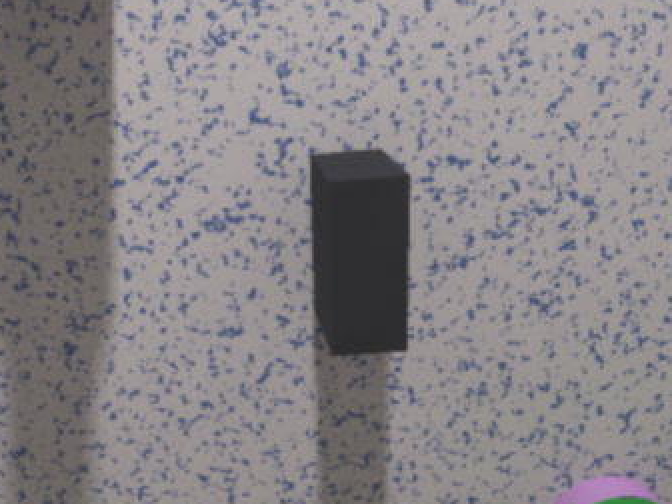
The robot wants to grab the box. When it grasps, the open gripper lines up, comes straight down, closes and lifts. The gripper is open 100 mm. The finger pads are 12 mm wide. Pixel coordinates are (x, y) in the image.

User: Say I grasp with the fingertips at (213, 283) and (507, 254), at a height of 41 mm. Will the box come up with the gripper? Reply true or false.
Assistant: true
